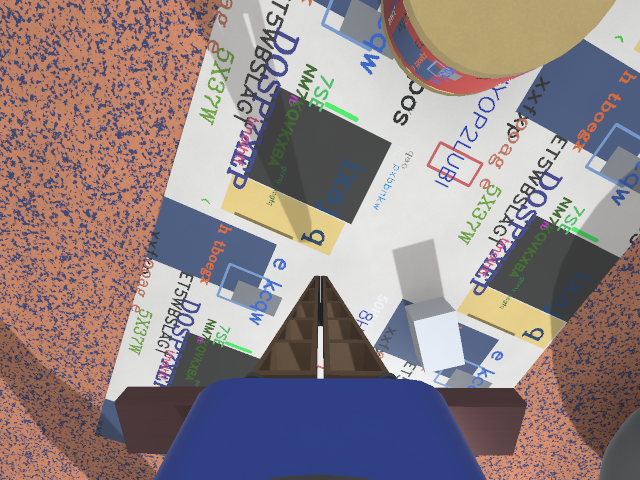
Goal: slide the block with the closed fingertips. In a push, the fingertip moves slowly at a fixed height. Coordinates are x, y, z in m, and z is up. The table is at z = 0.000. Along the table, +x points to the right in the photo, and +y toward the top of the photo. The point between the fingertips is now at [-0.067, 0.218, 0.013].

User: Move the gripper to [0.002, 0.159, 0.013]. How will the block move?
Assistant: It slides, and turns counterclockwise by about 20° (seen from above).

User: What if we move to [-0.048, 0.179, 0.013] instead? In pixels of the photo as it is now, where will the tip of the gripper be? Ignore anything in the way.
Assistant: [350, 342]

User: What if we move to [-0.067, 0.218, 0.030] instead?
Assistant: [320, 299]
